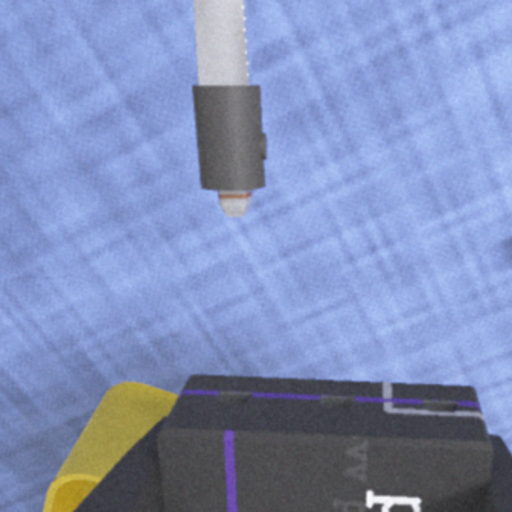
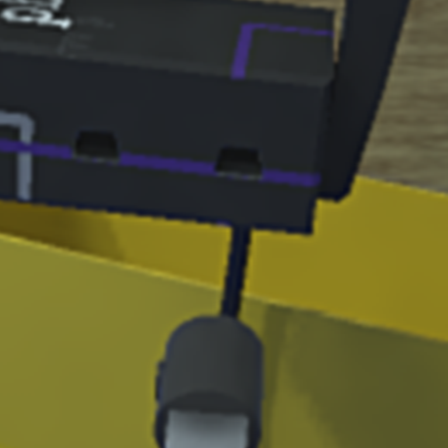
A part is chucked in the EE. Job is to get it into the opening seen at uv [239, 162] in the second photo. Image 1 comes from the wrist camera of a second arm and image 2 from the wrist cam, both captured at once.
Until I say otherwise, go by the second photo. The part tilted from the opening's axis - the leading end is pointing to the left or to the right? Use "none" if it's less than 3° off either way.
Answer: none

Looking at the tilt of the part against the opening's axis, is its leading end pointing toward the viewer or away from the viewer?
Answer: Toward

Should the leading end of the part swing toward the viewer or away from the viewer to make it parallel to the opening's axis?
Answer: Away

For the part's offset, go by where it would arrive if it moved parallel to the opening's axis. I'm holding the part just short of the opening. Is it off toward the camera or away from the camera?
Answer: It's off away from the camera.
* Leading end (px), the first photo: [235, 215]
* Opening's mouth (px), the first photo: [234, 397]
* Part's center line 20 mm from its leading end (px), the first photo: [228, 110]
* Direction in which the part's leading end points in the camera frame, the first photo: [0.00, 0.92, 0.38]
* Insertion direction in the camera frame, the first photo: [-0.03, 0.91, 0.42]
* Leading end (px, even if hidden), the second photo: [216, 332]
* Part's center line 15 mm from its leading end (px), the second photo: [211, 391]
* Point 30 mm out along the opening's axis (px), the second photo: [225, 241]
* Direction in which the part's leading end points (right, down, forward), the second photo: [0.05, -0.51, 0.86]
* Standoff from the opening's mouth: 35.8 mm
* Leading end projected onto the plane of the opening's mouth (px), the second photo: [234, 227]
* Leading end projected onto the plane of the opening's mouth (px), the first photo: [241, 374]
